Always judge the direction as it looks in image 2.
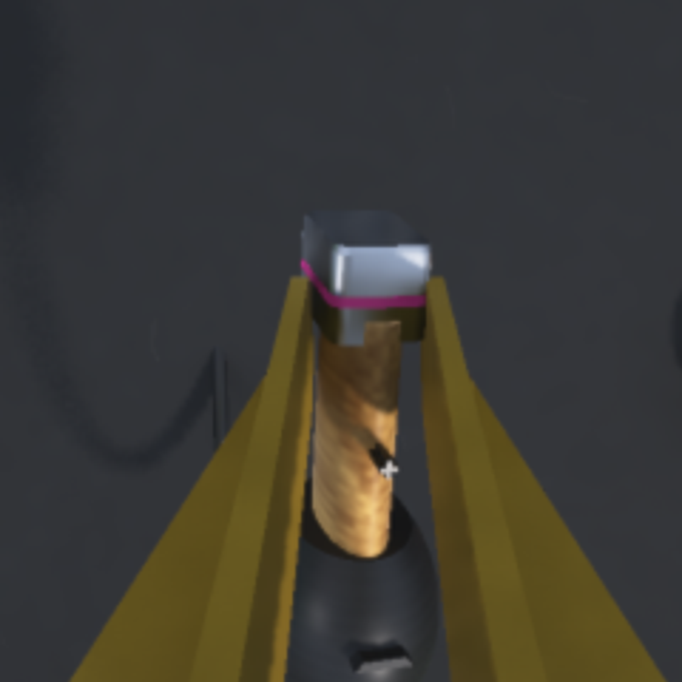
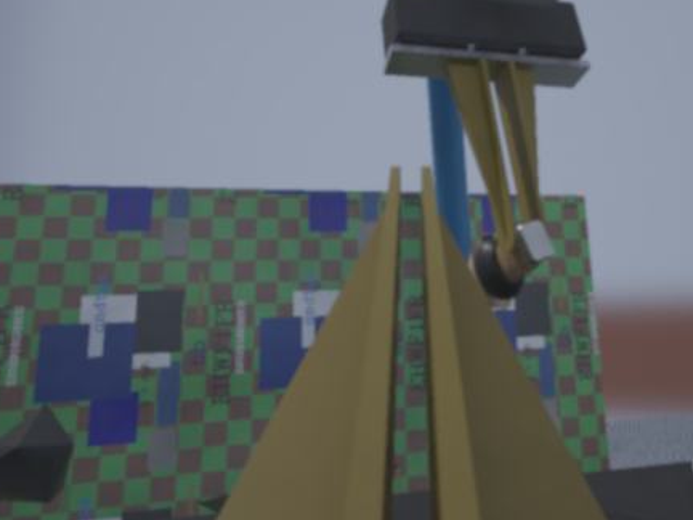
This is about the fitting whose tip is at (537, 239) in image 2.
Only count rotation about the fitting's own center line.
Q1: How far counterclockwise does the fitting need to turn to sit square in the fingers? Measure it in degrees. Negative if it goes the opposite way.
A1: -16
